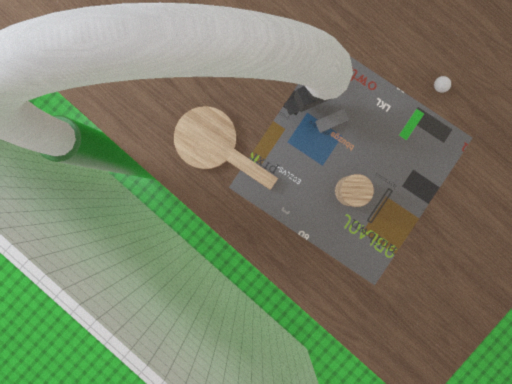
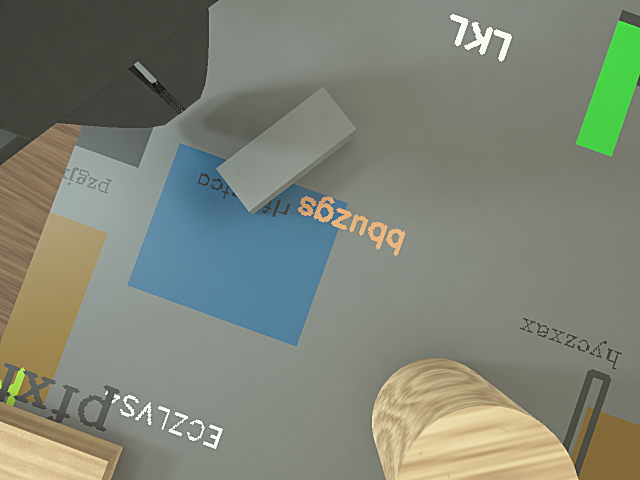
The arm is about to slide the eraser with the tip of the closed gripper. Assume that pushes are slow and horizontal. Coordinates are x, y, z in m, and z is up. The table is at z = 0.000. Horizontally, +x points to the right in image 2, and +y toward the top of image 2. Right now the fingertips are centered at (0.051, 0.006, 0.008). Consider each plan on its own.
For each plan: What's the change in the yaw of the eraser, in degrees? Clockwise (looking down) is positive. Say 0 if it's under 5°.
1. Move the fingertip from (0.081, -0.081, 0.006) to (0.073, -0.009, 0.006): 55
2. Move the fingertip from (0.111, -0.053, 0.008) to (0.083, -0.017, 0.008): 27
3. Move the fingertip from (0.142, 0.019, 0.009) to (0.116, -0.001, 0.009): 0
